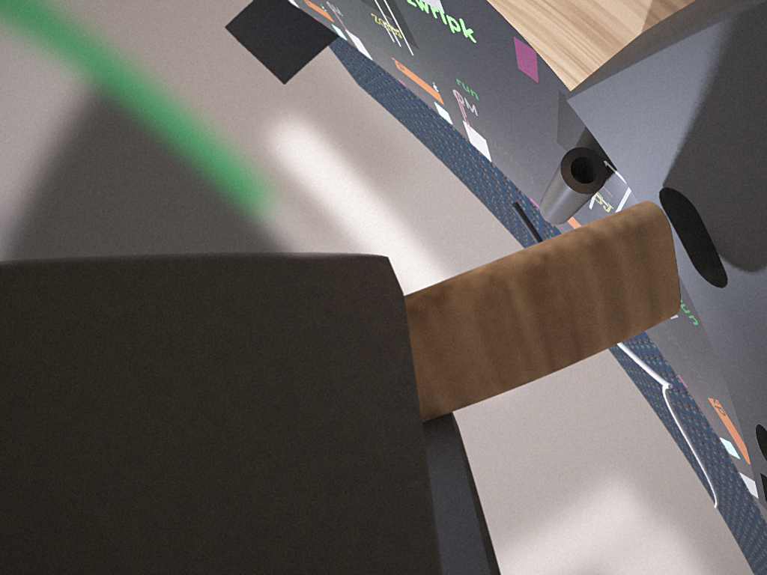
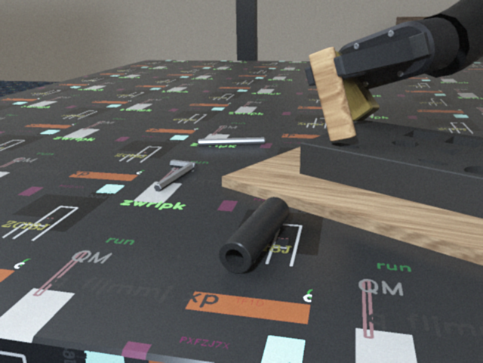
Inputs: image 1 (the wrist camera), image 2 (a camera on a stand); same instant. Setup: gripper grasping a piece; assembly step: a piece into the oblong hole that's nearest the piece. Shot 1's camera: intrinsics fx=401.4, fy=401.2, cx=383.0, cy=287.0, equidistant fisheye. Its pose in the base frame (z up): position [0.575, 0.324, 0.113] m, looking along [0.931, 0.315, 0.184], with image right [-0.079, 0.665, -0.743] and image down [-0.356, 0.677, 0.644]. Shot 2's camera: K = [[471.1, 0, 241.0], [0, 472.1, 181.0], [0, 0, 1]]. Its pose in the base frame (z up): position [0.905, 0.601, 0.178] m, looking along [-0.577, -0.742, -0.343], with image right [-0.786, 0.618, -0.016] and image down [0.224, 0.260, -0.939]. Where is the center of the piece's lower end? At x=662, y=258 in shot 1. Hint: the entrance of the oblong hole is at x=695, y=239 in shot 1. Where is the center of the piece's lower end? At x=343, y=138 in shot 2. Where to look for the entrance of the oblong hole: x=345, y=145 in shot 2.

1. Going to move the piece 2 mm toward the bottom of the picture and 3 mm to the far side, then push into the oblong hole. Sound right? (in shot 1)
No. That move goes the wrong way. Swing the piece's tail end 17° toward the bottom of the picture and 10° to the far side, pivoting on its tip. Turn it 4° counterclockwise, as seen from its tail end. Move the piece 2 mm toward the bottom of the picture and 3 mm to the near side. Then slide it straight in.
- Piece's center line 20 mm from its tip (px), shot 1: x=569, y=300
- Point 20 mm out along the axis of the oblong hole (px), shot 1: x=620, y=315
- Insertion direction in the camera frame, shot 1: [0.74, -0.64, -0.18]
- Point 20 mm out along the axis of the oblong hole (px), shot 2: x=346, y=120
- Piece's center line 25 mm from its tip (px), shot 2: x=335, y=106
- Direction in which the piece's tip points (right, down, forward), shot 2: [0.27, 0.95, 0.12]
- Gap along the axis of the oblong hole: 6 mm
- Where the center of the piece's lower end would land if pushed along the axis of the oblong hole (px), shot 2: x=342, y=146
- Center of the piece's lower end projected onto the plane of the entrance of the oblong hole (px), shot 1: x=684, y=236
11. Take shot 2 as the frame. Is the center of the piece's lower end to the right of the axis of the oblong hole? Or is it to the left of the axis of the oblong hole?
Left
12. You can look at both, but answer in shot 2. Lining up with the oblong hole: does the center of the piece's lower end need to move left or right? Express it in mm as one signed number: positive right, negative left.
+2
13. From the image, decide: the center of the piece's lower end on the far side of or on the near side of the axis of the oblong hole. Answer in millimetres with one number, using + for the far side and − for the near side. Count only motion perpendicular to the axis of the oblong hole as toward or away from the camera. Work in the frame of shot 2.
-3
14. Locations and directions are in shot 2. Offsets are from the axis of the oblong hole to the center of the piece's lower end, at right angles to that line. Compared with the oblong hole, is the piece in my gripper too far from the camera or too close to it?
It's too close to the camera.
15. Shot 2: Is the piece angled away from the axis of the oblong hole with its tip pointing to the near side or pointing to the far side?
Near side
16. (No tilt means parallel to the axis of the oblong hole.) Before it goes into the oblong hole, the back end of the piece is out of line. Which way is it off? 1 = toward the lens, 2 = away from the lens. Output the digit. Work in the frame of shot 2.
2
